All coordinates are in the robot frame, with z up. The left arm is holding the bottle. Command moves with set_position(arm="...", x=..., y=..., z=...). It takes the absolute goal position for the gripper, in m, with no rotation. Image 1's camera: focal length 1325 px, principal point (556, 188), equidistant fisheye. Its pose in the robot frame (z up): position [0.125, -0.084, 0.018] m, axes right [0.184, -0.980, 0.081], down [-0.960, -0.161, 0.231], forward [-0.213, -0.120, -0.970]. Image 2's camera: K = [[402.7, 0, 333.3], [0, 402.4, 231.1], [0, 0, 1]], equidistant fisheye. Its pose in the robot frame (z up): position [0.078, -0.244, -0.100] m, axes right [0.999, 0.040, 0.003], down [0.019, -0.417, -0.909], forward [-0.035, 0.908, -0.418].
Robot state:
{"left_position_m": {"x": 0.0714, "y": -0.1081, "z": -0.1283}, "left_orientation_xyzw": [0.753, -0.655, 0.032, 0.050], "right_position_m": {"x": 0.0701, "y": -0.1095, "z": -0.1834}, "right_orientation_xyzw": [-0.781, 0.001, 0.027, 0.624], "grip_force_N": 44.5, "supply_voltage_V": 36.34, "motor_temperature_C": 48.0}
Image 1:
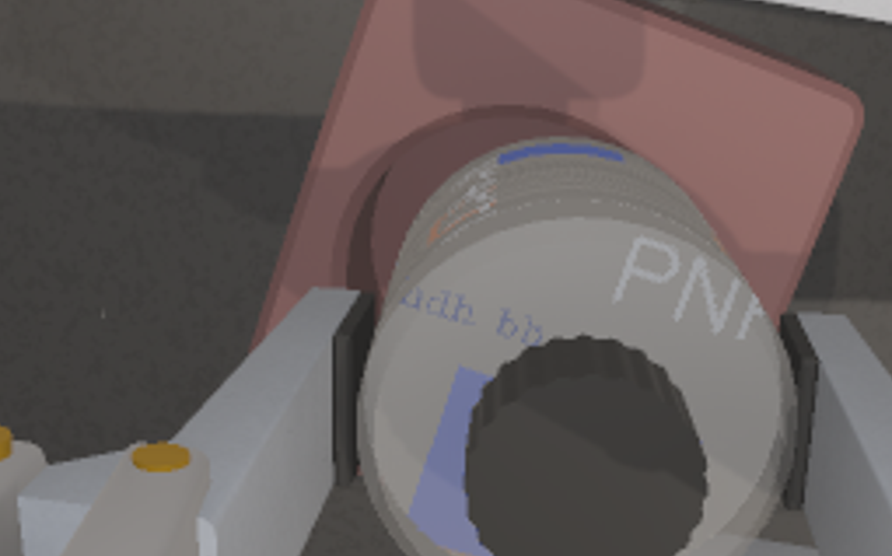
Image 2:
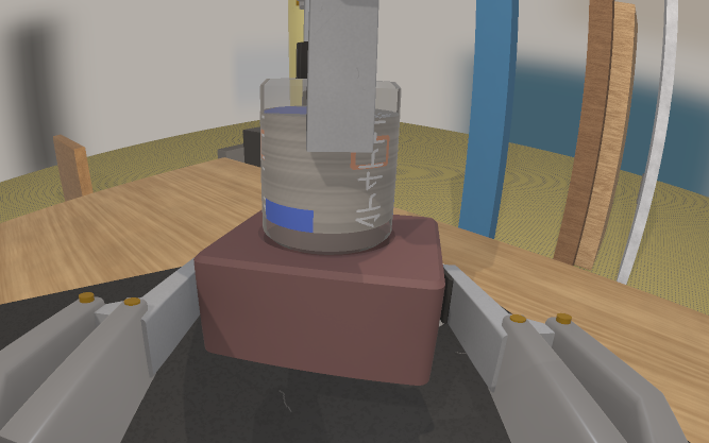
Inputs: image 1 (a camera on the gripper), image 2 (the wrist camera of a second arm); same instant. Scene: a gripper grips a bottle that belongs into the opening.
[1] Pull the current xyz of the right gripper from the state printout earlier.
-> {"x": 0.0701, "y": -0.1095, "z": -0.1834}
